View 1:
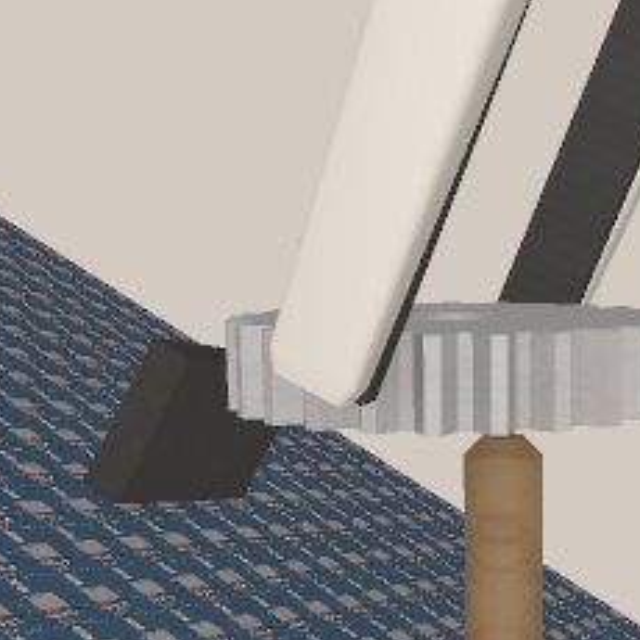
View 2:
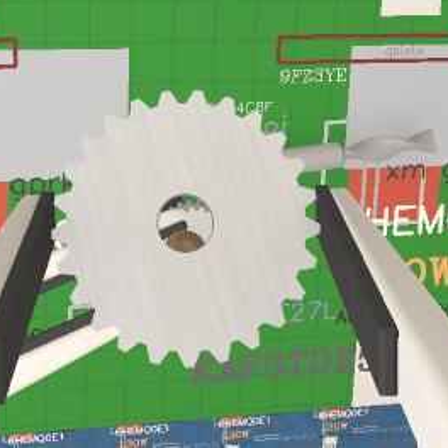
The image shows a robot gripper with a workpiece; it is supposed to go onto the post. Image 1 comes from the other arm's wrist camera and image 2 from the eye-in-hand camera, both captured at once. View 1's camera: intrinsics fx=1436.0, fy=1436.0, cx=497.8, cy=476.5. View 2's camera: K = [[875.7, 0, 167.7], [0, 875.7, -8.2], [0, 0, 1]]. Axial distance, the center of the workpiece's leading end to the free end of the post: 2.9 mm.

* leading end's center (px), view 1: [458, 401]
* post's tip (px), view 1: [503, 436]
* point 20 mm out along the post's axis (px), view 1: [502, 206]
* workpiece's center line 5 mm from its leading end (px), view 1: [457, 345]
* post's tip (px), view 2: [185, 252]
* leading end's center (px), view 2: [185, 223]
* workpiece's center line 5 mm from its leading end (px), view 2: [185, 223]
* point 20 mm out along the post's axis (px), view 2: [185, 254]
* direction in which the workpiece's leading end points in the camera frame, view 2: [0.02, 0.27, 0.96]
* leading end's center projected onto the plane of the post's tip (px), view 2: [185, 224]
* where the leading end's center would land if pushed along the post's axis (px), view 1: [458, 433]

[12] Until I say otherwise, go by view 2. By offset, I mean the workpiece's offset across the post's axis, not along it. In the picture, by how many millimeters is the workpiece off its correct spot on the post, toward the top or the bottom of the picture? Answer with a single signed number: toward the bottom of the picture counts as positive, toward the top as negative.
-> -4.4 mm

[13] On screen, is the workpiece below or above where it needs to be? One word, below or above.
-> above
